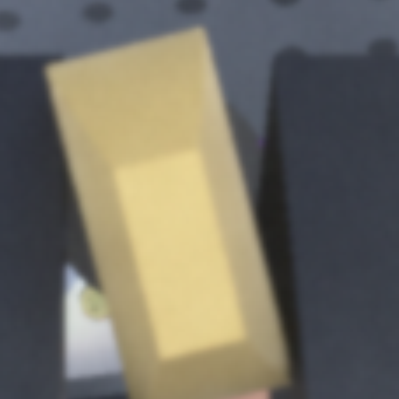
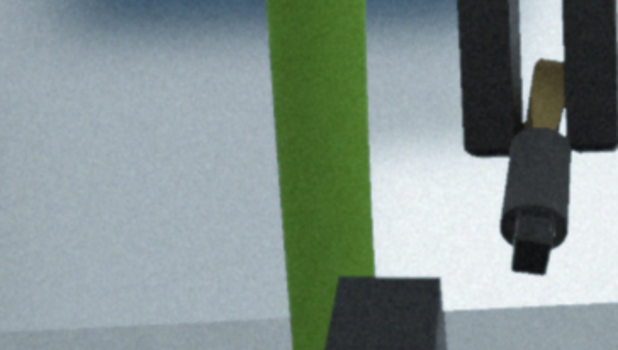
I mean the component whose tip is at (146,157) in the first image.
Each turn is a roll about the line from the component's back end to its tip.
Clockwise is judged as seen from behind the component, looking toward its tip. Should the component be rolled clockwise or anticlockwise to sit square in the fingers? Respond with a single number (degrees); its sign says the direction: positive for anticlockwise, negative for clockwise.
-14
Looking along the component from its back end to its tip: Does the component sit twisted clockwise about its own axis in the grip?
No
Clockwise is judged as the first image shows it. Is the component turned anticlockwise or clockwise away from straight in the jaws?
Anticlockwise
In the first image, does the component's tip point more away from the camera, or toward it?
Away
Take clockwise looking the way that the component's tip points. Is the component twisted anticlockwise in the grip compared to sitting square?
Yes
